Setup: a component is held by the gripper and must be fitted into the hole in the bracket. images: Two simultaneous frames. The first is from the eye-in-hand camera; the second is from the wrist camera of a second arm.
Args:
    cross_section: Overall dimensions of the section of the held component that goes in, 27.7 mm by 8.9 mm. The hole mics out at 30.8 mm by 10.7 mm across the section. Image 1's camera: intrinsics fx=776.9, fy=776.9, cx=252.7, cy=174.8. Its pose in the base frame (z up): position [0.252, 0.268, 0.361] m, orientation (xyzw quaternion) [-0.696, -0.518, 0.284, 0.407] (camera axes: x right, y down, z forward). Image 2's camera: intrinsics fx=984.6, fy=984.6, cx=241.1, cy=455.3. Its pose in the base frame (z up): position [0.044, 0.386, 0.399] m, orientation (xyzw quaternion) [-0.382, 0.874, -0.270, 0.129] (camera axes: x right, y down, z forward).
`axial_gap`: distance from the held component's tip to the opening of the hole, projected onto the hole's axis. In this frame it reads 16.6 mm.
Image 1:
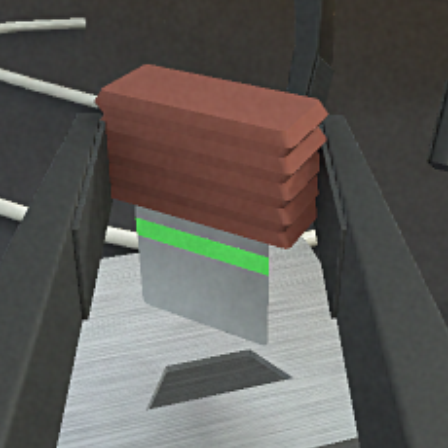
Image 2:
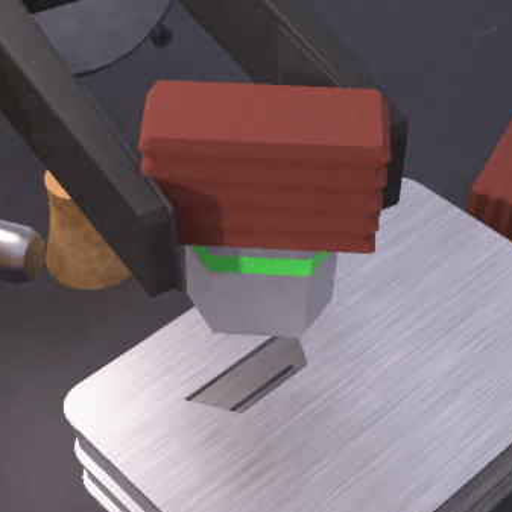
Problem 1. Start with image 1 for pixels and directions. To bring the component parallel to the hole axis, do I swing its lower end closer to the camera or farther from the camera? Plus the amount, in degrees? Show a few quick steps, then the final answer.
If it were straight, the component would be seen about 50° from end-on
It's seen about 51° from end-on
Its tail end leans 51 - 50 = 1° farther from the camera, so its lower end points closer to the camera
Final answer: 1° farther
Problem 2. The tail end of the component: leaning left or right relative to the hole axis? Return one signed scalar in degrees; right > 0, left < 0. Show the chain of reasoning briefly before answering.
Lower end at (214, 312)
30 mm back along its center line: (211, 178)
If it were straight, that would be at (215, 180)
The difference has a component of 4.1 px left
At about 5.68 px/mm, that's 4.1 / 5.68 = 0.7 mm
Its tail end leans asin(0.7 / 30) = 1° that way, so its lower end points right
Final answer: -1
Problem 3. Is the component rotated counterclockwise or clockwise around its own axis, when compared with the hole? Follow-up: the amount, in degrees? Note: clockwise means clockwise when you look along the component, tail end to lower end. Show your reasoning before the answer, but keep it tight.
Across its lower end, its midline runs from (161, 293) to (272, 331)
Matched to the hole, that would run from (151, 324) to (275, 299)
So it's rolled about 45° clockwise
Final answer: 45° clockwise
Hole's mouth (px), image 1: (215, 375)
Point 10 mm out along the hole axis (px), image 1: (215, 338)
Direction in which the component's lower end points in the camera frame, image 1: [0.00, 0.87, 0.49]
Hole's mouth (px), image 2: (257, 373)
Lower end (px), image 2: (258, 318)
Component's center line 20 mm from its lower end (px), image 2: (261, 240)
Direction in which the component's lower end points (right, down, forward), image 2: [-0.01, 0.56, 0.83]
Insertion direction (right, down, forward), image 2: [0.02, 0.57, 0.82]
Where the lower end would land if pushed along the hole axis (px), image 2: (258, 374)
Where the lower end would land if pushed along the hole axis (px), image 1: (214, 374)
